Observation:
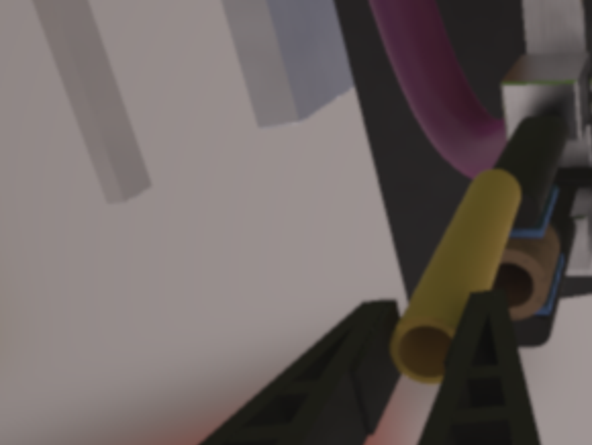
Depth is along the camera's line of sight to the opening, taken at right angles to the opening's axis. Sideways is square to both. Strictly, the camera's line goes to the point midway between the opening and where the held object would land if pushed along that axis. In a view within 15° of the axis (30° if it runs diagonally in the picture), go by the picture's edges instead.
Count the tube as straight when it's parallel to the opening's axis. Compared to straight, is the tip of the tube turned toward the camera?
No
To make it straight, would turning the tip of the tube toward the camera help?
Yes
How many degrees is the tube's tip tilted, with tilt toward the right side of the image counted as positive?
-2°
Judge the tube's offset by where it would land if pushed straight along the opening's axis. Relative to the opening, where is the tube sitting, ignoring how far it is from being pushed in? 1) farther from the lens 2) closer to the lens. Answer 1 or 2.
2
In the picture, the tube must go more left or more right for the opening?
More right
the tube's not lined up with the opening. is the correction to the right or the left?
to the right
